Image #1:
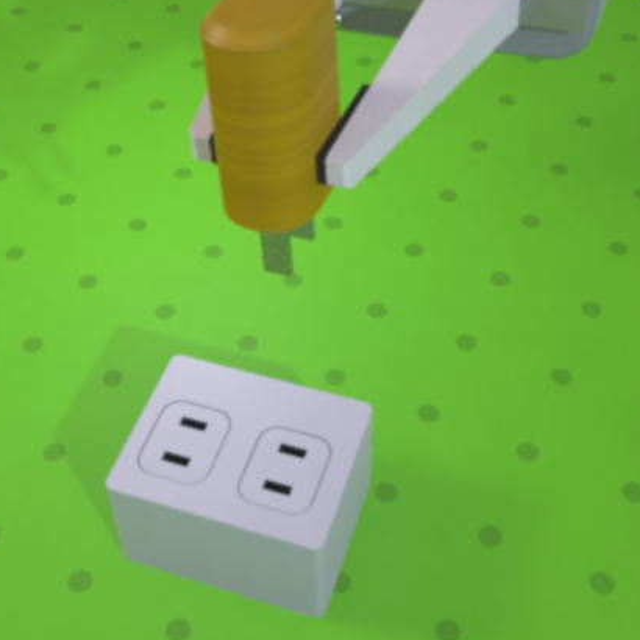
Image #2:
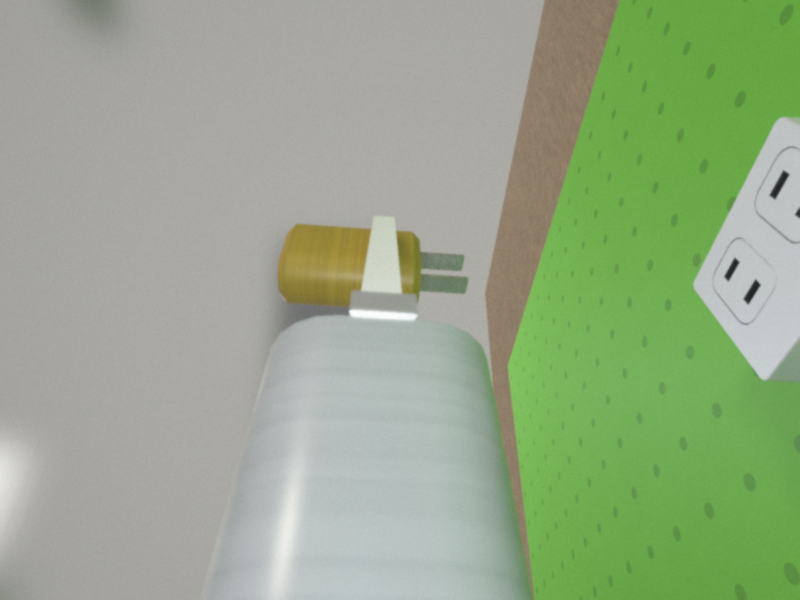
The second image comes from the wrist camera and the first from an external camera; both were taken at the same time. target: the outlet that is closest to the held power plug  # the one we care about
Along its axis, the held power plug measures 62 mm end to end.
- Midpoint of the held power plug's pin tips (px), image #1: (290, 255)
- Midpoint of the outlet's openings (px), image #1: (285, 469)
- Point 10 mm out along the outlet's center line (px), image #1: (283, 447)
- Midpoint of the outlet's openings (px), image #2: (741, 280)
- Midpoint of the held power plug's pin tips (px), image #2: (464, 274)
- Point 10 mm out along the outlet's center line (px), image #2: (709, 278)
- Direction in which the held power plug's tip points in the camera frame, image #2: [1.00, 0.06, 0.05]
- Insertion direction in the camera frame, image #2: [1.00, 0.05, -0.05]
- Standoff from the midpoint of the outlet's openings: 89.2 mm
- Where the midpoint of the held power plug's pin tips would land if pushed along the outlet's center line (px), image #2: (728, 287)
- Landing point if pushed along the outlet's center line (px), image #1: (299, 484)
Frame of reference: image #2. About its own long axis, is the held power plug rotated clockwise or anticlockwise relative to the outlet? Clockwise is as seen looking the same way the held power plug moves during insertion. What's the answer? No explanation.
Clockwise
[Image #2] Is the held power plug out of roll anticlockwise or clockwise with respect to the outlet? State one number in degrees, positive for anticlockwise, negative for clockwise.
-3
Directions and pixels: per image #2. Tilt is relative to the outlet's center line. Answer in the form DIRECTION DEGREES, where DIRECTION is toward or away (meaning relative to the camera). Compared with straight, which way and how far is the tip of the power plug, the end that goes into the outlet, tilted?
away 5
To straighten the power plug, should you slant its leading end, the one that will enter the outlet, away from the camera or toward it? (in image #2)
toward
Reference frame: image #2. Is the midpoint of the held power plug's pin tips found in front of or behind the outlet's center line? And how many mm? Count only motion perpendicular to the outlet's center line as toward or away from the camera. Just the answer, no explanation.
Behind, 6.0 mm
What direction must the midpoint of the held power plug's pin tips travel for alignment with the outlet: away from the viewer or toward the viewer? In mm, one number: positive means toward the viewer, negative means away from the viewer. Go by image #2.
6.0
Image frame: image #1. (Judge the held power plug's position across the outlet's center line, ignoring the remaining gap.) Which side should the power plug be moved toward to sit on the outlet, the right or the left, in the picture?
left
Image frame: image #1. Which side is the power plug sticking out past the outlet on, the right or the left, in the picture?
right
